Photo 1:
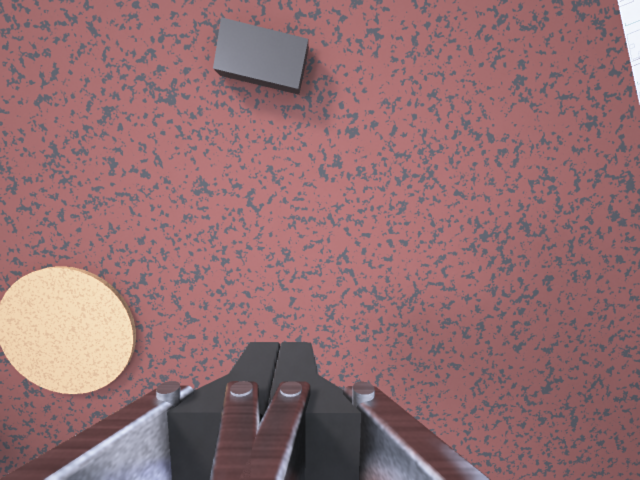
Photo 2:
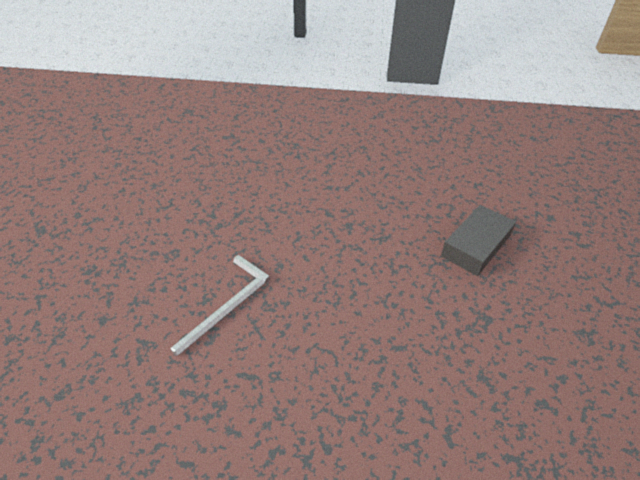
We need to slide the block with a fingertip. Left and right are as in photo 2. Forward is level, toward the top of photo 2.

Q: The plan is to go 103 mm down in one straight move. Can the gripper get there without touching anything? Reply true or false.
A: true
